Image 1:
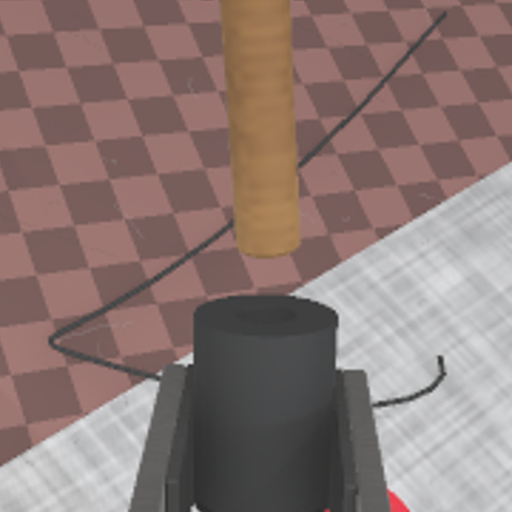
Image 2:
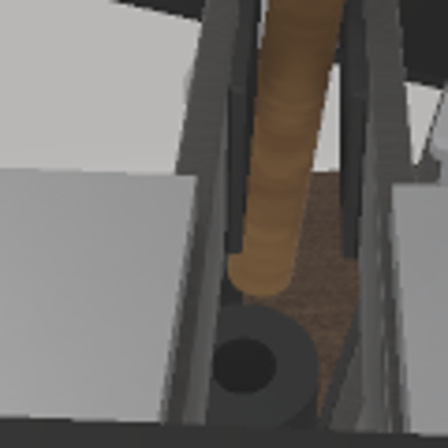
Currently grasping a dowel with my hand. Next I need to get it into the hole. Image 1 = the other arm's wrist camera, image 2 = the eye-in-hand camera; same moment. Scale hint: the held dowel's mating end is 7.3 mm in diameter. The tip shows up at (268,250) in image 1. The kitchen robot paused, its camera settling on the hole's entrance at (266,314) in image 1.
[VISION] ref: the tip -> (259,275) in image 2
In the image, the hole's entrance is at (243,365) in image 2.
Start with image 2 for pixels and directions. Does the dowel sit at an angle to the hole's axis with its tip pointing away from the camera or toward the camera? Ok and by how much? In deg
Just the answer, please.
Toward, 3°
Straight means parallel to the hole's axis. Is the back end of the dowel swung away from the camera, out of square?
Yes
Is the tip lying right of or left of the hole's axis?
Right
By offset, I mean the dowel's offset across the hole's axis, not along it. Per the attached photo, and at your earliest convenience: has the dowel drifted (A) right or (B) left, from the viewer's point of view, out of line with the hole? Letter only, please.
A
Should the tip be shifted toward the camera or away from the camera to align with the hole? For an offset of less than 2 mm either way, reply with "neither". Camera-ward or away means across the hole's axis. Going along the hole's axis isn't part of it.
Toward
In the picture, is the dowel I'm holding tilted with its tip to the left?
Yes
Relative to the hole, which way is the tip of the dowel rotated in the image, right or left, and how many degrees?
Left, 6 degrees
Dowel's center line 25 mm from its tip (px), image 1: (256,19)
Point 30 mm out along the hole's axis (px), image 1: (272,54)
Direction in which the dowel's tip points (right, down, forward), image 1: [0.06, 0.89, 0.45]
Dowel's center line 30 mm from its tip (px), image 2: (292,79)
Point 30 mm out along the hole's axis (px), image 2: (245,194)
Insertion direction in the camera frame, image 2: [-0.03, 0.71, 0.70]
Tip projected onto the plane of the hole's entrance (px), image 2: (258,324)
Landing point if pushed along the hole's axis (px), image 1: (266,329)
